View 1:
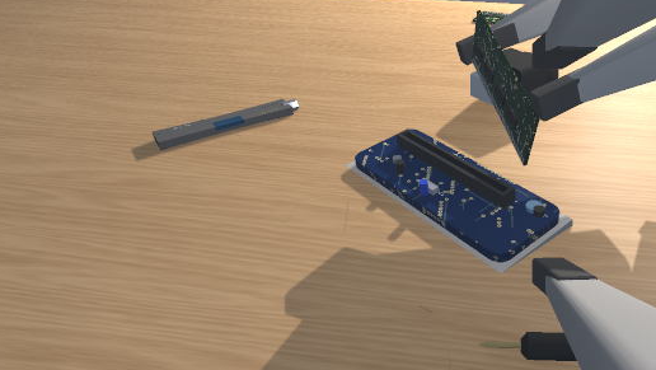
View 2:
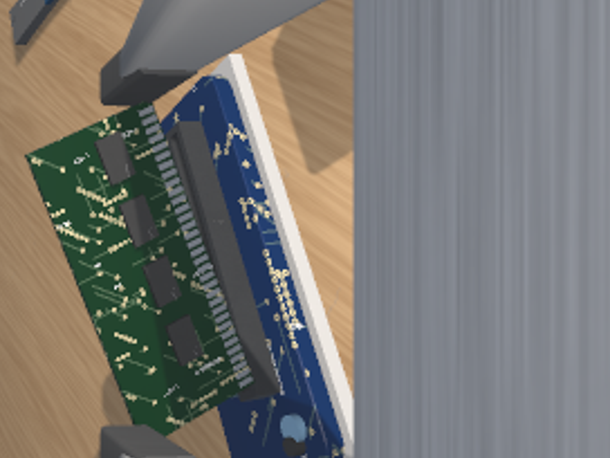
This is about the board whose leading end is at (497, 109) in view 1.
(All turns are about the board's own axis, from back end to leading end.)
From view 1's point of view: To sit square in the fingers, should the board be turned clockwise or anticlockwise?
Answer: anticlockwise
